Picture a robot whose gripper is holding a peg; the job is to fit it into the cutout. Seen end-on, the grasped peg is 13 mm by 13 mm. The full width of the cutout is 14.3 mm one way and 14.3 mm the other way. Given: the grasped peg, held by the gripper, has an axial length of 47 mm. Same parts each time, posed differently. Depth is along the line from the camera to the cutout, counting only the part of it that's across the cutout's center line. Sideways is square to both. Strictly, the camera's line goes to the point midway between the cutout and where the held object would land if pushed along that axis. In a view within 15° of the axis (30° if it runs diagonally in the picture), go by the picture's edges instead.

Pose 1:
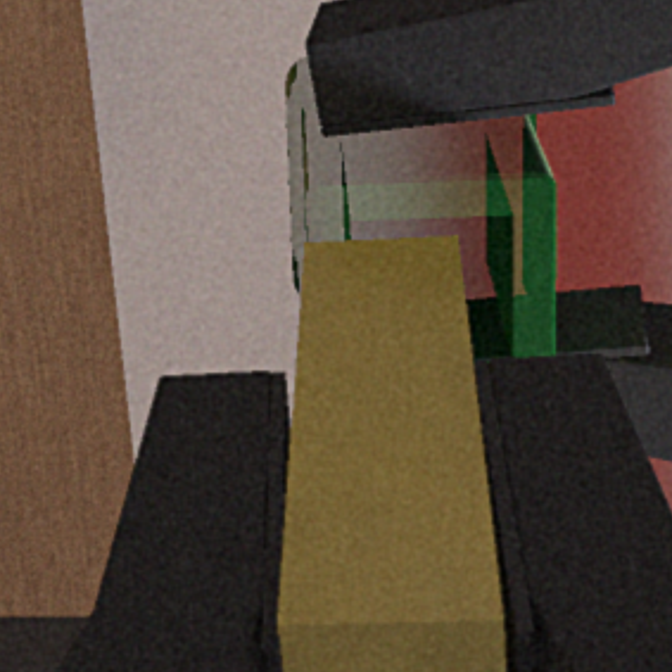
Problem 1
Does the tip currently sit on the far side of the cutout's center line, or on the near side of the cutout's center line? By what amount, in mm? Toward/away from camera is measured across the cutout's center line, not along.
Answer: 1.9 mm to the near side

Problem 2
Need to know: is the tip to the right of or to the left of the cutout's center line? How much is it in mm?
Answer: 4.3 mm left

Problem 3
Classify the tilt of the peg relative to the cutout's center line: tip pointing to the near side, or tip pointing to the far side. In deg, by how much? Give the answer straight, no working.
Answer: 1° to the near side
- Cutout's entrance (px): [433, 291]
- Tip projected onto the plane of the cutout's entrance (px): [381, 280]

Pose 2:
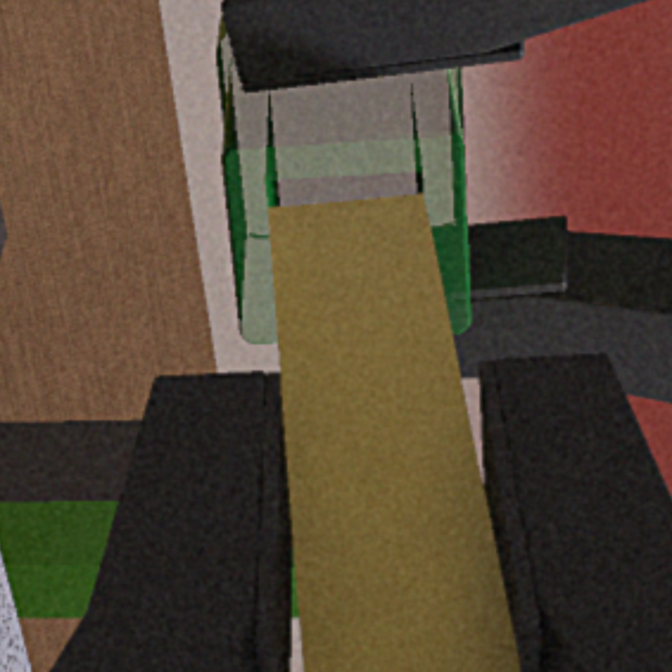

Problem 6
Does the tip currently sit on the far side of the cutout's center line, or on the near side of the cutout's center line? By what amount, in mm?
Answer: 5.2 mm to the near side

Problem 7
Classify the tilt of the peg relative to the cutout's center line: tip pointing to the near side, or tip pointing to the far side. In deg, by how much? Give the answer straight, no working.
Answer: 9° to the near side
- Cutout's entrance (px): [348, 243]
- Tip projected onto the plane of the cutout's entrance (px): [346, 194]

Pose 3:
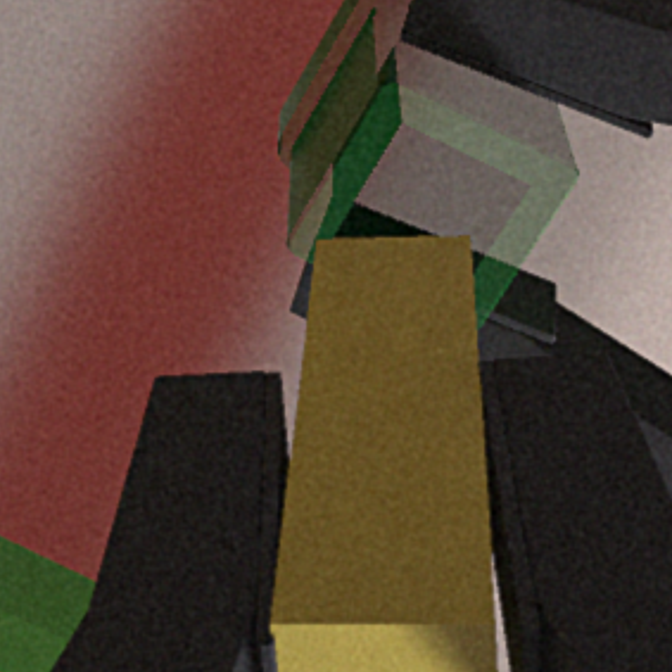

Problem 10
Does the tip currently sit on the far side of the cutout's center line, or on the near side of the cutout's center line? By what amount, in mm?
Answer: 2.9 mm to the near side

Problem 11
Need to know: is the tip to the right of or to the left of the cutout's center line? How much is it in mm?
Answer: 3.9 mm left

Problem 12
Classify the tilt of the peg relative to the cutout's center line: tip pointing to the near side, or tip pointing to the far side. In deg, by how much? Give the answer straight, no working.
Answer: 2° to the far side
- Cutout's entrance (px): [431, 211]
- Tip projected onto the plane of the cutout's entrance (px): [388, 188]

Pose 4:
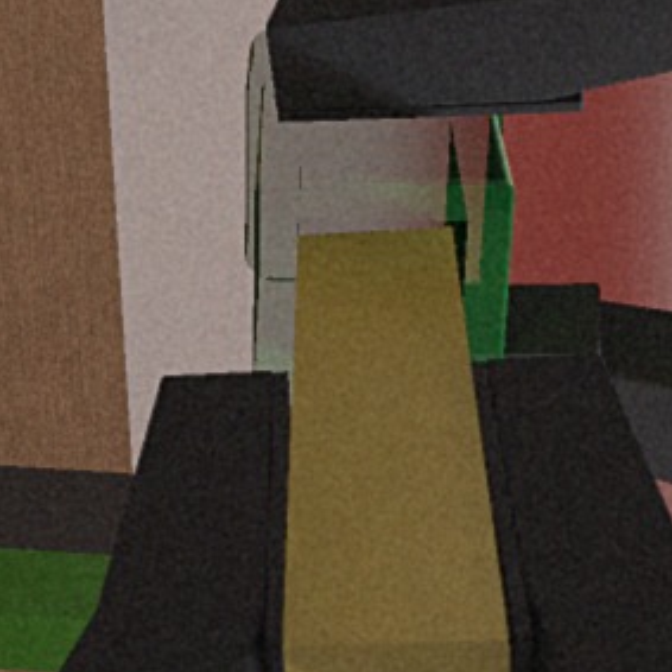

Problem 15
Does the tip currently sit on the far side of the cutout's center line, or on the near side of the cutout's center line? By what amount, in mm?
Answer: 0.1 mm to the far side

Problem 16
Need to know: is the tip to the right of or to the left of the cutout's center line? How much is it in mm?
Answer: 0.2 mm left

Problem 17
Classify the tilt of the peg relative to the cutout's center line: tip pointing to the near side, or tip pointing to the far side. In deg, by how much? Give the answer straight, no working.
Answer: 0°
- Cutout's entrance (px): [380, 291]
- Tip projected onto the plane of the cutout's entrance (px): [378, 292]

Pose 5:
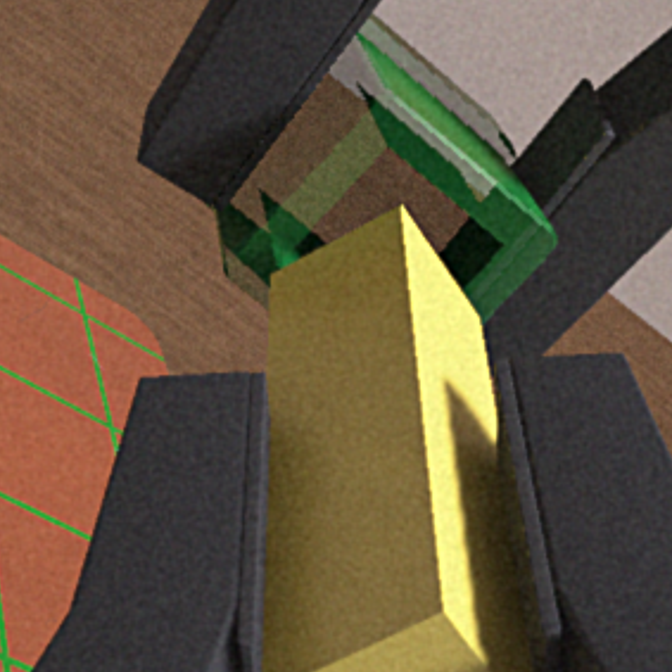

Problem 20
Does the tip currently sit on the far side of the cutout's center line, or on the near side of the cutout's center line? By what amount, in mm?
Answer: 1.3 mm to the far side

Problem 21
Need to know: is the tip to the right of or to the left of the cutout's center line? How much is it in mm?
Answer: 2.7 mm left

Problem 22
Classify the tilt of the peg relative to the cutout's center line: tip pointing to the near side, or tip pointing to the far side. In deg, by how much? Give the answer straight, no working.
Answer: 5° to the near side
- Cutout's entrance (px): [391, 255]
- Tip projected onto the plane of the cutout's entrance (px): [368, 279]

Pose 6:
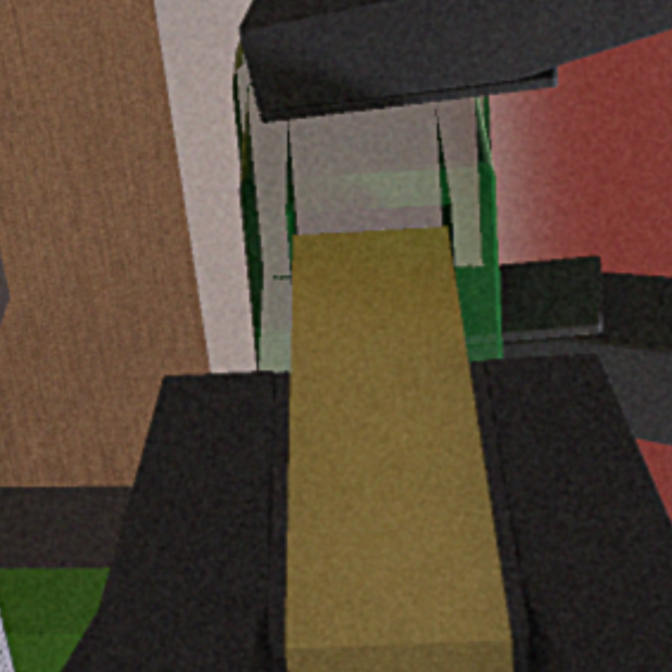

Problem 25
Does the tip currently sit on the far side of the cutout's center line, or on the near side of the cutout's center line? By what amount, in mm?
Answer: 0.0 mm

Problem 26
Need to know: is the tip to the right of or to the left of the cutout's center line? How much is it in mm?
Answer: 0.0 mm

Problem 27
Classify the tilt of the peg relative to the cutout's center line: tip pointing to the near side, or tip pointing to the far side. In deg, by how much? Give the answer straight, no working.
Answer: 0°
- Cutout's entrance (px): [373, 281]
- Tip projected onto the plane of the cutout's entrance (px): [373, 281]

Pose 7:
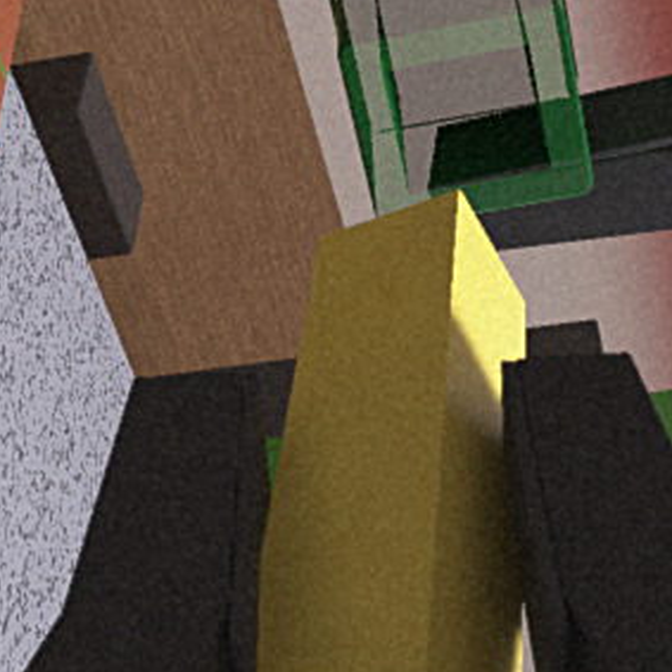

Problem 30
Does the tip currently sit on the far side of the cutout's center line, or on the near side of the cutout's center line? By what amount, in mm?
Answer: 0.1 mm to the far side

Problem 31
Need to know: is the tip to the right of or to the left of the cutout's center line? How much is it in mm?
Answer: 5.8 mm left

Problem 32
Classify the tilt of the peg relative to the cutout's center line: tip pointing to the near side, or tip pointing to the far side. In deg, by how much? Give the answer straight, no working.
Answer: 2° to the near side
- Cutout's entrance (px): [467, 121]
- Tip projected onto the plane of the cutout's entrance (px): [408, 129]

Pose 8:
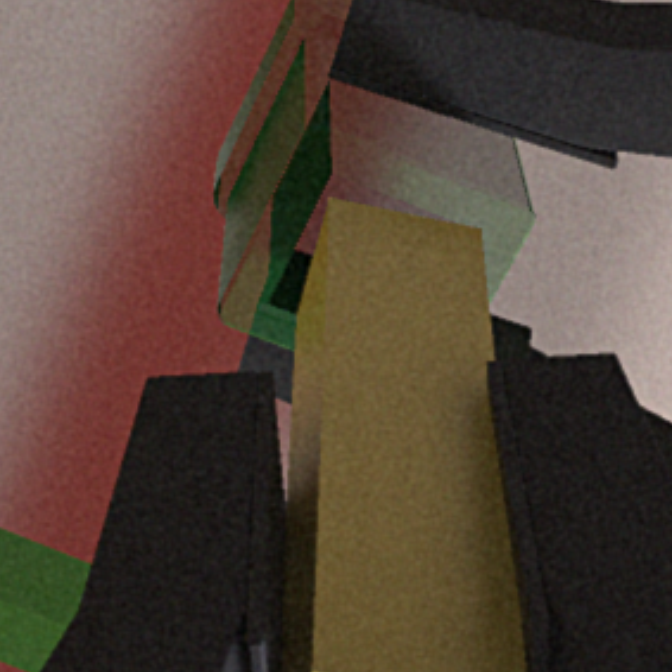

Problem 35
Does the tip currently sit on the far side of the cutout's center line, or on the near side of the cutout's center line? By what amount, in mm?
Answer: 1.7 mm to the near side

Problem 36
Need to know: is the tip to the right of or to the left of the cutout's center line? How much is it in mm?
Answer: 1.1 mm right

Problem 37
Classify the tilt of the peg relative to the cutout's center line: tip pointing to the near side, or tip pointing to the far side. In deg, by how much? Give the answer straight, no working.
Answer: 6° to the near side
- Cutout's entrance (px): [373, 268]
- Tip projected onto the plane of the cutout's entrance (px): [385, 251]
